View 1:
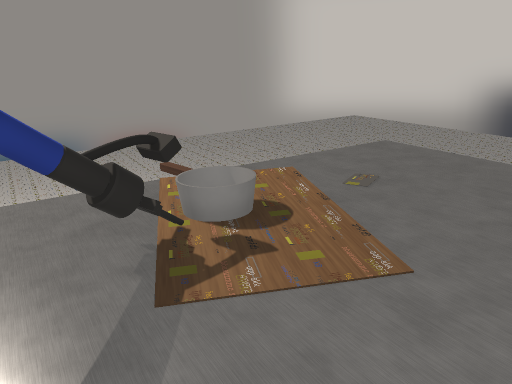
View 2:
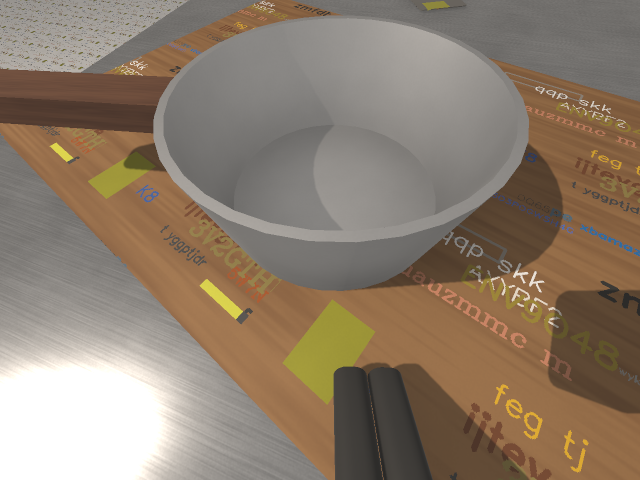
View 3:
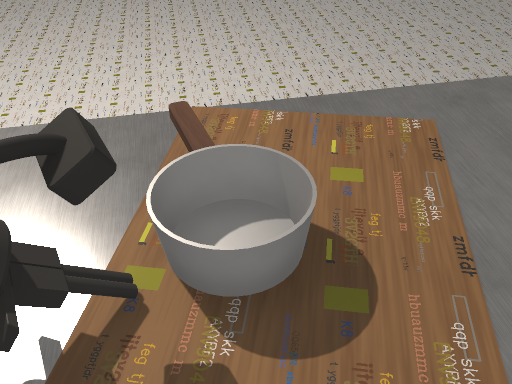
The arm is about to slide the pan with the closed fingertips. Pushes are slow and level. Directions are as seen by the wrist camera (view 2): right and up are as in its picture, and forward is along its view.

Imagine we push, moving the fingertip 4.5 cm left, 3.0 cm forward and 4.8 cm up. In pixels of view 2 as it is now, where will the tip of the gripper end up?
(264, 245)

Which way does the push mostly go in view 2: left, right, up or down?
up

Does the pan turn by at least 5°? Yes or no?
Yes

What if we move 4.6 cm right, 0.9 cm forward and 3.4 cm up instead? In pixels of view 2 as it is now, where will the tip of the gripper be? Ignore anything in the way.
(475, 282)

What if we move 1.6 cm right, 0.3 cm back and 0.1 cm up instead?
(412, 377)

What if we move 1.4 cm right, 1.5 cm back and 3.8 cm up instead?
(420, 282)
